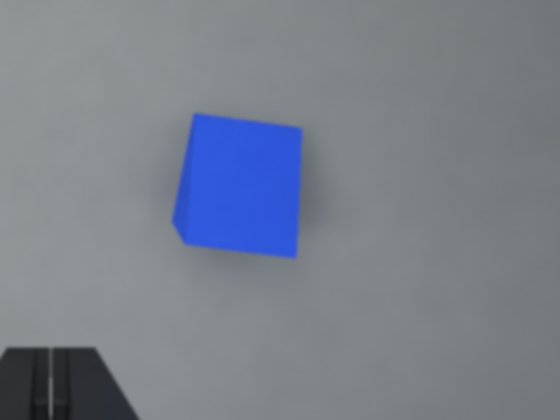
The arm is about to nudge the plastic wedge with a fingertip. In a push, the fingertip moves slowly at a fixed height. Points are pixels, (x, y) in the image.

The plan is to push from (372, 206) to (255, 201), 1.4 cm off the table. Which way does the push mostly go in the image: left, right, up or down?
left

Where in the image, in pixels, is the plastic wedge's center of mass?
(237, 196)

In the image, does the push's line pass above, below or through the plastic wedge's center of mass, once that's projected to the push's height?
Through it

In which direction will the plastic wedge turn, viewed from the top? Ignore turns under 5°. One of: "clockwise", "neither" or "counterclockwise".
neither
